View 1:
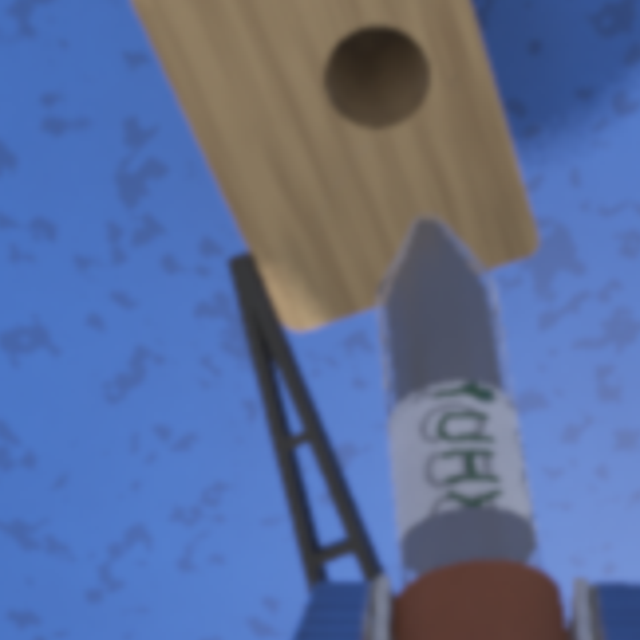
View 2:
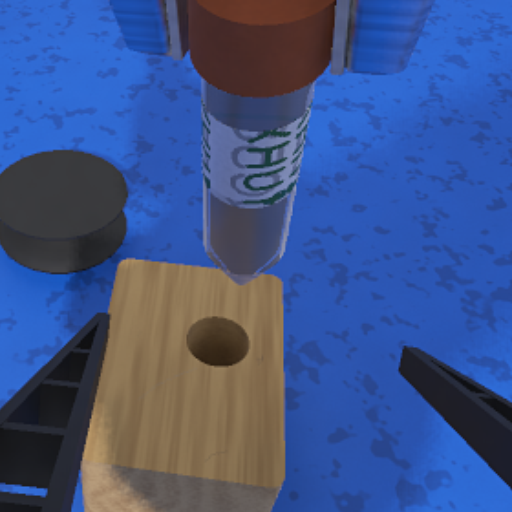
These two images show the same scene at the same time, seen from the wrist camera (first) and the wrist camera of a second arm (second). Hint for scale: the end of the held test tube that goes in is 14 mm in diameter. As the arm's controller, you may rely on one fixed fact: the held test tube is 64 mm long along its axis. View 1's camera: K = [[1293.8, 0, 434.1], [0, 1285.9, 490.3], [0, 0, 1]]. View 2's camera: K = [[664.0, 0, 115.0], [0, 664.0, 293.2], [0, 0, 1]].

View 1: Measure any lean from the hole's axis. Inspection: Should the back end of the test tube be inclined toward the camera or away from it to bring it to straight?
The back end should be inclined 14° toward the camera.
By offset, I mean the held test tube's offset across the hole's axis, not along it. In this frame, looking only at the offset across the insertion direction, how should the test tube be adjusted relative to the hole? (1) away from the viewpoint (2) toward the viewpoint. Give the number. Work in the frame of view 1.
2
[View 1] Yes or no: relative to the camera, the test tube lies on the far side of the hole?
Yes
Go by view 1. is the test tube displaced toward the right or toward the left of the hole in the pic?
toward the right
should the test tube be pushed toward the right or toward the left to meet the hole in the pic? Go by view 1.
toward the left
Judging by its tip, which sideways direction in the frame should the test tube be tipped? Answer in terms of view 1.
Left
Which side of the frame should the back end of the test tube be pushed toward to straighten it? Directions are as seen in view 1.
Right
